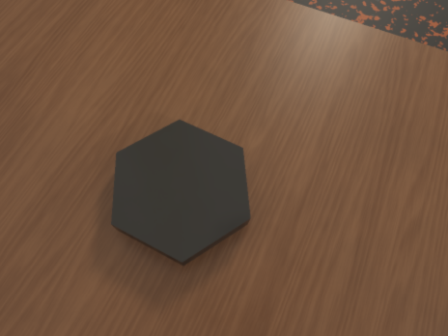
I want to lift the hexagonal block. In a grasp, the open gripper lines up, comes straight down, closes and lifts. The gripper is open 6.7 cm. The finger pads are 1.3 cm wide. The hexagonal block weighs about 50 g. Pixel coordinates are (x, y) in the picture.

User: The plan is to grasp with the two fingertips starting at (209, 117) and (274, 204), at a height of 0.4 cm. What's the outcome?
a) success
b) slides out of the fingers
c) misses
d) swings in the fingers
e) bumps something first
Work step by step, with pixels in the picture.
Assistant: Way in: clear.
The fingers overlap it by 0.9 cm from their tips.
They meet a corner or a slope.
That's too steep for friction to hold.
Answer: b
